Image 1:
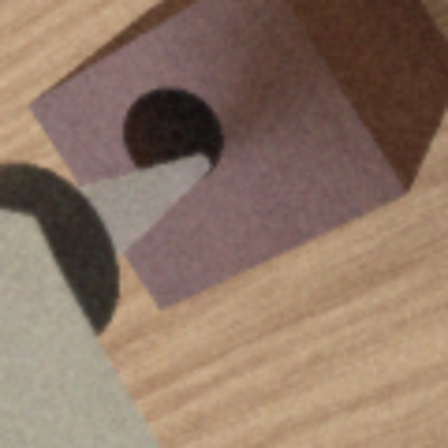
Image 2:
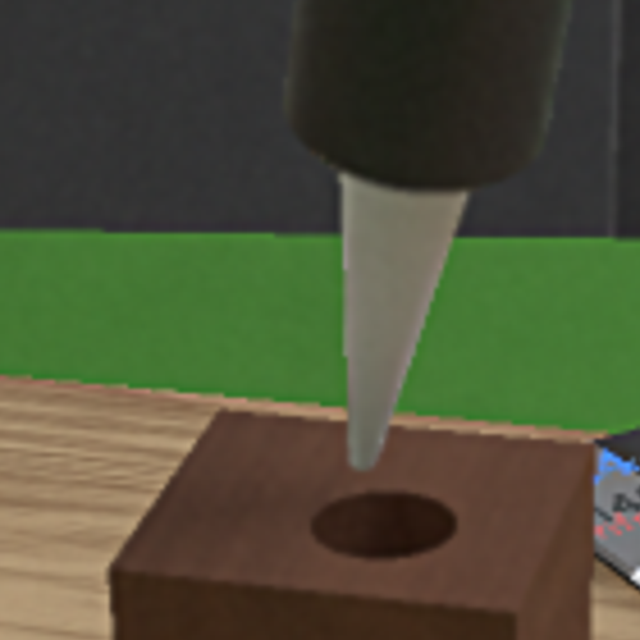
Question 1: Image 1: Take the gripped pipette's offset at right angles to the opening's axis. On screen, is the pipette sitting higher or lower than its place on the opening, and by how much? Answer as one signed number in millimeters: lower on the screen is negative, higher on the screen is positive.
-1 mm
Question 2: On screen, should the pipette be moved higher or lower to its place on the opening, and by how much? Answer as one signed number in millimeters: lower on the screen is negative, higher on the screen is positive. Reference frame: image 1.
+1 mm
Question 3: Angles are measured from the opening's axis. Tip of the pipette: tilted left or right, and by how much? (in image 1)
Right by 14°
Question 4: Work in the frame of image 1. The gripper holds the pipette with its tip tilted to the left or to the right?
The tip is tilted to the right.
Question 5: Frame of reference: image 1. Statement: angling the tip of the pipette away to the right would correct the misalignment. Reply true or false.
false
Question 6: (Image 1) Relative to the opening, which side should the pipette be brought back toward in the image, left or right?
Left
